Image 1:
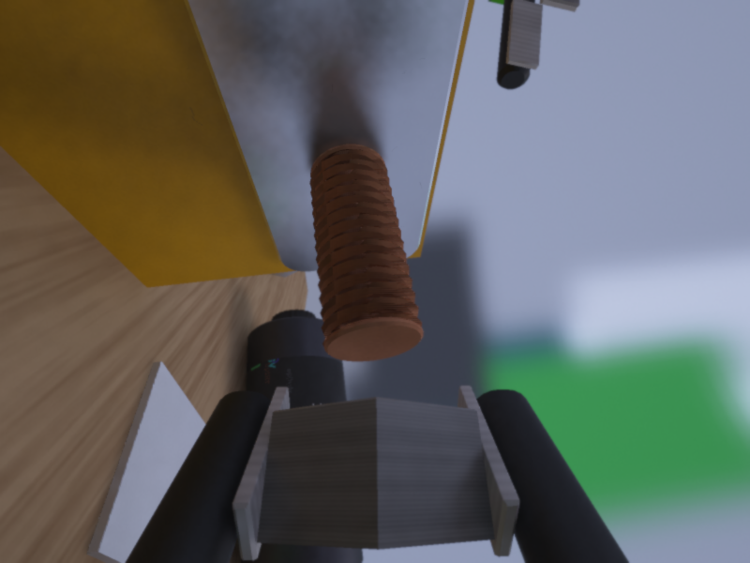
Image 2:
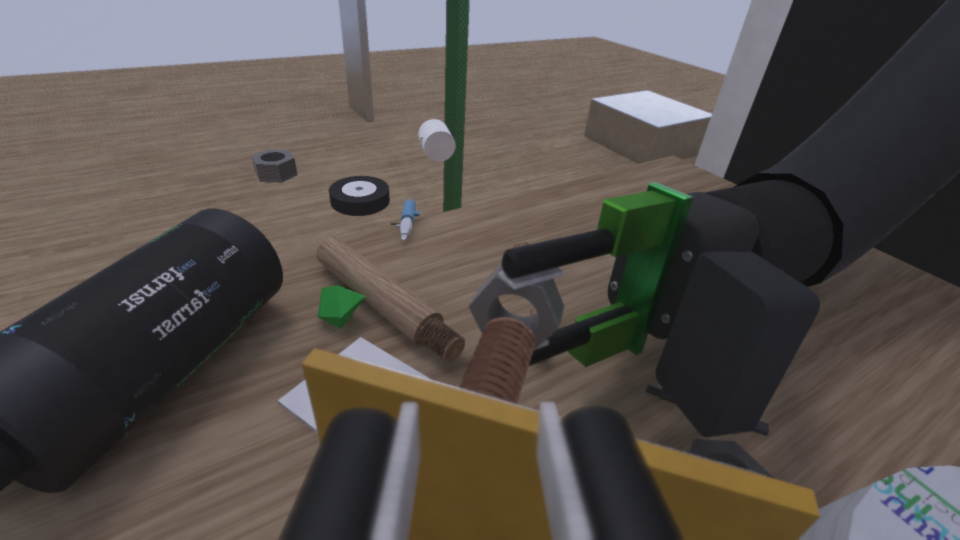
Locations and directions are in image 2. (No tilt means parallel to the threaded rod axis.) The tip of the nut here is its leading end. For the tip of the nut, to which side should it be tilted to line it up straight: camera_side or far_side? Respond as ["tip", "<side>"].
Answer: ["tip", "far_side"]
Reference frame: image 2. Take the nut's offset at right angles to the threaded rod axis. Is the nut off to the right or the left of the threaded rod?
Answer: It's off to the left.
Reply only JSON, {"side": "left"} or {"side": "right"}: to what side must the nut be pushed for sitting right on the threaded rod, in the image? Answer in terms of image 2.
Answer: {"side": "right"}
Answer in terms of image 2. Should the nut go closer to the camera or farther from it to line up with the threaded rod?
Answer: Closer
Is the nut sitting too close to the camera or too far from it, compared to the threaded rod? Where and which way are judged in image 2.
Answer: Too far
